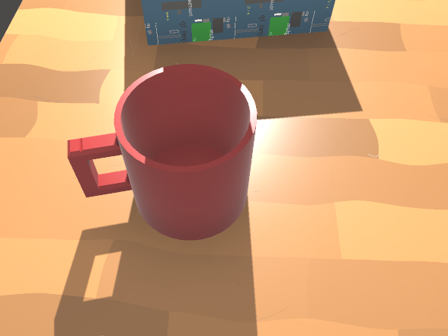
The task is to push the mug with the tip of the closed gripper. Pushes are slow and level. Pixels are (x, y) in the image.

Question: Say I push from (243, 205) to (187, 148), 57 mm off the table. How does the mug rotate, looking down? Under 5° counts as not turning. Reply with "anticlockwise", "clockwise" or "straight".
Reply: straight
